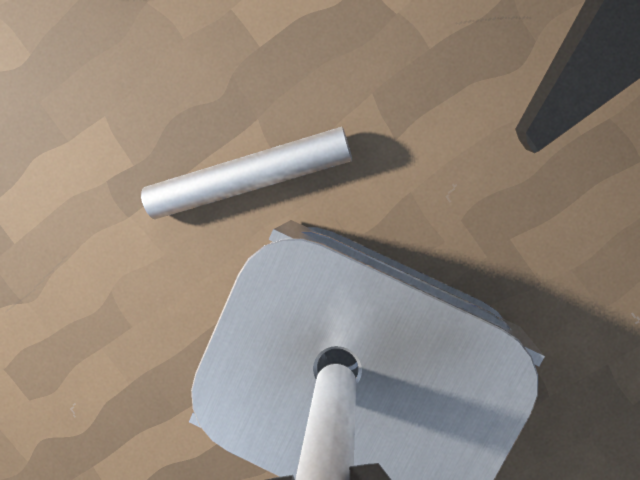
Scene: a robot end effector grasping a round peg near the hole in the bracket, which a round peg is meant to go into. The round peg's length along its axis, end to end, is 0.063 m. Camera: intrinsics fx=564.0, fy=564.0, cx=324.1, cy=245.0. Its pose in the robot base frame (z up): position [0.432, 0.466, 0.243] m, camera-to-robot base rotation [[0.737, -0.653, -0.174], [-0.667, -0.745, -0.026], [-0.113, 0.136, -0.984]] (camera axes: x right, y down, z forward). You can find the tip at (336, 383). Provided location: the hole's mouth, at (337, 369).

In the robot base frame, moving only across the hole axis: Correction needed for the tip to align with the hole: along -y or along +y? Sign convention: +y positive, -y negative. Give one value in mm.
2

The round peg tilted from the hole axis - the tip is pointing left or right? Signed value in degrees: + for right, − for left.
-2.8

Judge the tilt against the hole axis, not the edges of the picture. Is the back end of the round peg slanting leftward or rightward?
It slants rightward.

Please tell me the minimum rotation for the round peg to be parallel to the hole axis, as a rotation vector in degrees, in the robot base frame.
[-3, -1, 0]

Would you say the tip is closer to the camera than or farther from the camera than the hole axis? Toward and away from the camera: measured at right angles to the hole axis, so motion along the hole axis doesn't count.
farther

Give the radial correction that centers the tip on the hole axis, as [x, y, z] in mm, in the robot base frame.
[1.9, 2.0, 0.0]

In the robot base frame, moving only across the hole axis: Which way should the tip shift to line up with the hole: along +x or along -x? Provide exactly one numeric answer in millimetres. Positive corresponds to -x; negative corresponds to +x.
-2
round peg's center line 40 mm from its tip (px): (326, 468)
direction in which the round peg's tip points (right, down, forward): [0.07, -0.16, 0.99]
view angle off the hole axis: 20.9°
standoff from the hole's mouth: 2 mm
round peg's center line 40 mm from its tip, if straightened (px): (316, 463)
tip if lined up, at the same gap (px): (336, 372)
